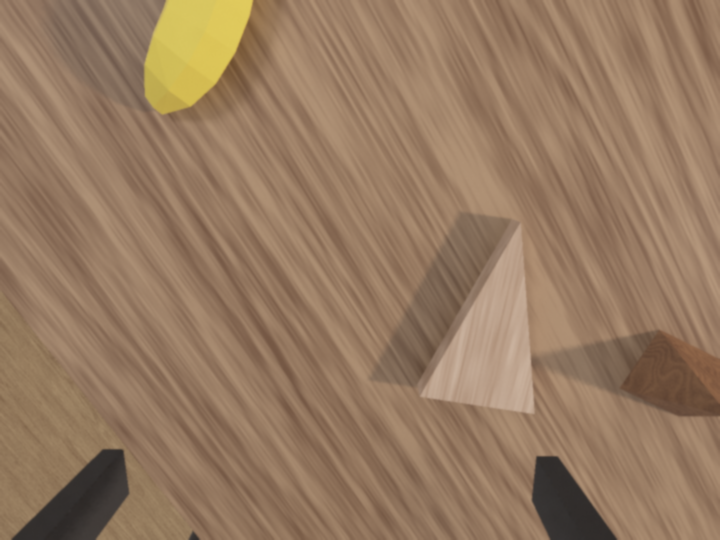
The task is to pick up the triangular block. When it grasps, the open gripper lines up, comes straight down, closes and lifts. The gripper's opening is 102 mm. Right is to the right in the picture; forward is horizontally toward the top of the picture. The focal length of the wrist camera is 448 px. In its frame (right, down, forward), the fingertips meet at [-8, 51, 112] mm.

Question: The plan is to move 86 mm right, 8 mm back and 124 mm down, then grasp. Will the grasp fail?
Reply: No.
